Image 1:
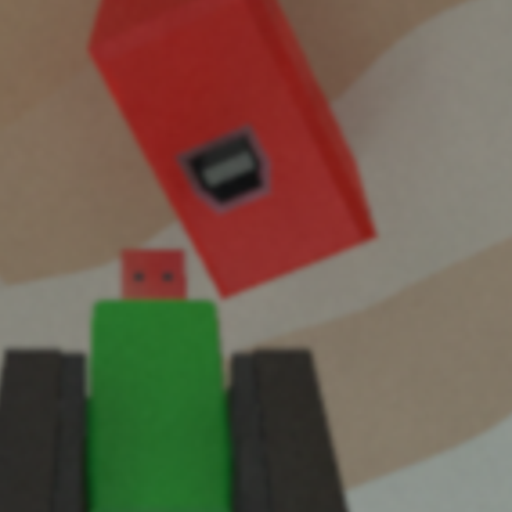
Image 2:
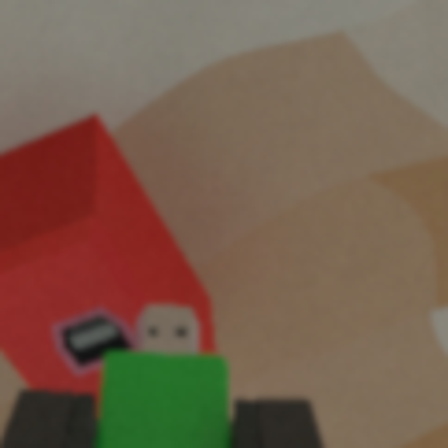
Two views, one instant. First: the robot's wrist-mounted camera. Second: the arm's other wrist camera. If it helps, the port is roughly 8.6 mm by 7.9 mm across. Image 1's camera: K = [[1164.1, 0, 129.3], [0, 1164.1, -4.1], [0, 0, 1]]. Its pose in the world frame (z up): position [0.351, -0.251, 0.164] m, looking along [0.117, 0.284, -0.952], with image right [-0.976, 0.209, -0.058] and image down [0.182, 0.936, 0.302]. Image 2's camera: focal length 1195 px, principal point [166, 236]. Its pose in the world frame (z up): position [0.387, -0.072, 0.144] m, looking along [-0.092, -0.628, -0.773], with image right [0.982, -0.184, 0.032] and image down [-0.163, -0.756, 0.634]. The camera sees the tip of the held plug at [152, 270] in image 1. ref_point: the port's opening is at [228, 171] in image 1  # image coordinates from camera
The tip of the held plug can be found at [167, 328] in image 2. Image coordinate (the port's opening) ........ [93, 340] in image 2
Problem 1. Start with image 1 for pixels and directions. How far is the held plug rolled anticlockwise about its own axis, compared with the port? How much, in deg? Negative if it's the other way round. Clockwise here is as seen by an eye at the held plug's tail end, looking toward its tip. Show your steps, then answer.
Across its tip, its midline runs from [120, 270] to [183, 270]
Matched to the port, that would run from [124, 282] to [180, 259]
So it's rolled about 27° clockwise
So: -27
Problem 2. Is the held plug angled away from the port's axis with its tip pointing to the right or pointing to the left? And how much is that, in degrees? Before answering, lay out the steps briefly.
Tip at [152, 270]
30 mm back along its center line: [157, 454]
If it were straight, that would be at [140, 425]
The difference has a component of 16.6 px to the right
At about 9.73 px/mm, that's 16.6 / 9.73 = 1.7 mm
Its tail end leans asin(1.7 / 30) = 3° that way, so its tip points to the left
So: Left, 3°
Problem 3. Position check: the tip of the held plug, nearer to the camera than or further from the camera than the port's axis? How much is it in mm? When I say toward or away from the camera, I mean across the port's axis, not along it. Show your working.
Image 1: tip at [152, 270], port at [228, 171]
Image 2: tip at [167, 328], port at [93, 340]
Let g be the gap along the axis, d the offset away from image 1's camera, and s the offset to the right in image 1
s ≈ -9.6 mm
In image 1 it looks 12.0 mm out along the axis: 0.44 g + 0.9 d + 0.06 s = 12.0
In image 2 it looks -1.7 mm out along the axis: 0.7 g - 0.72 d + 0.02 s = -1.7
Solving: g = 8.1 mm, d = 10.0 mm
So: Further, 10.0 mm
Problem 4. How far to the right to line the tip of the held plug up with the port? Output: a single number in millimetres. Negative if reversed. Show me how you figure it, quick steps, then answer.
Tip at [152, 270], port at [228, 171]
Gap along the axis ≈ 8.2 mm
Pushed straight in, it lands at [154, 238]
Its miss has a component of 72.9 px to the left
Scale that way ≈ 7.59 px/mm
Offset = 72.9 / 7.59 = 9.6 mm
So: +9.6
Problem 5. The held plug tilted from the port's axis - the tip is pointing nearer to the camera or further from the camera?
Nearer
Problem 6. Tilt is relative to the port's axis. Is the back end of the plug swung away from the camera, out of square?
Yes
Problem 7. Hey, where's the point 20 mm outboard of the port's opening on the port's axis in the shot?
[232, 249]
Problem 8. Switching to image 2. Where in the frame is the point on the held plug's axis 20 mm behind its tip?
[163, 433]
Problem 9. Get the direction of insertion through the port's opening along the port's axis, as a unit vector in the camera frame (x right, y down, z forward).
[-0.03, -0.63, 0.77]
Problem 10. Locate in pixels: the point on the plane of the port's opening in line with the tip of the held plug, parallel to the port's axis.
[165, 285]
